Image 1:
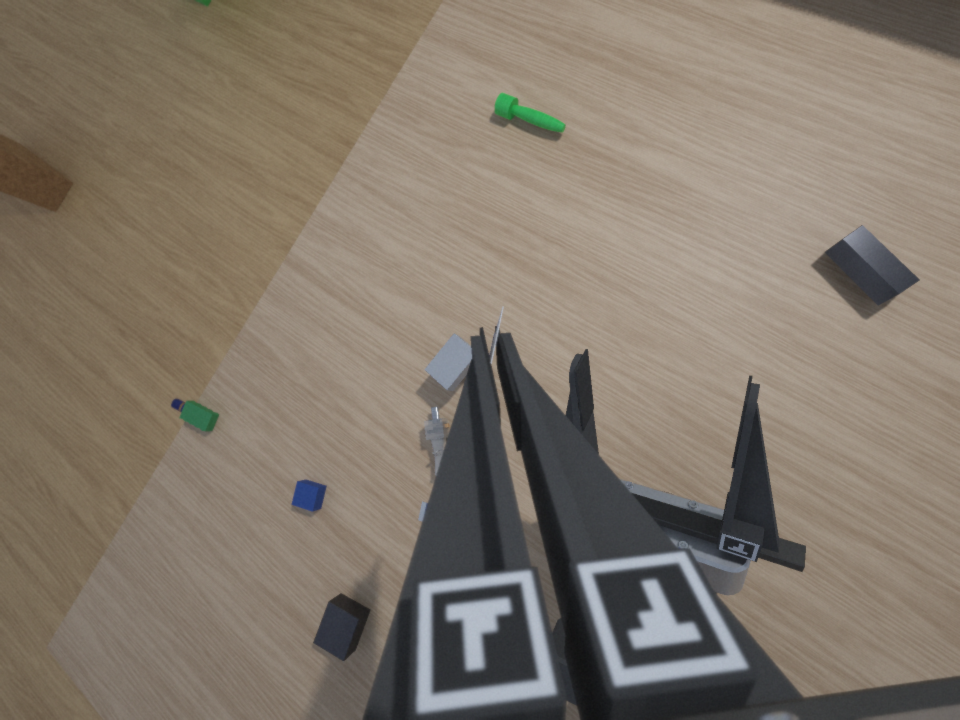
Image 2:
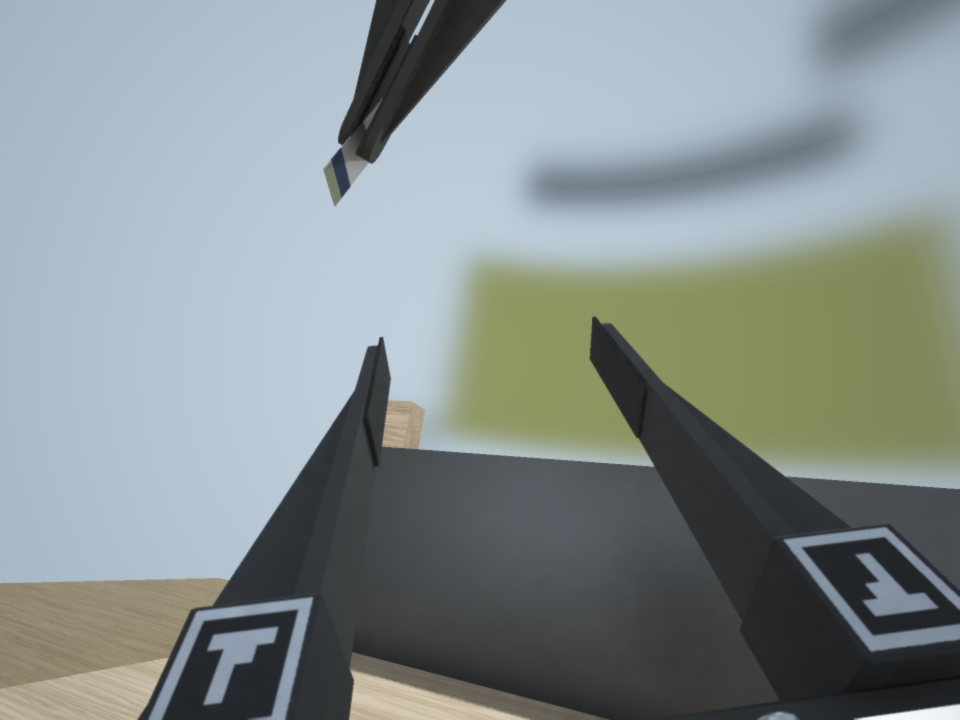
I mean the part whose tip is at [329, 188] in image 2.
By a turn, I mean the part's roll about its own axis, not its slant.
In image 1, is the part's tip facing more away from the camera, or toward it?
Away
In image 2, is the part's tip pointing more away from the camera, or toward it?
Toward
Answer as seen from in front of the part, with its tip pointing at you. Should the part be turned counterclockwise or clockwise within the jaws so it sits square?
Clockwise
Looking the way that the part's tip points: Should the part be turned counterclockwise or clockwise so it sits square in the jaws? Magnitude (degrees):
Counterclockwise, 18.1 degrees
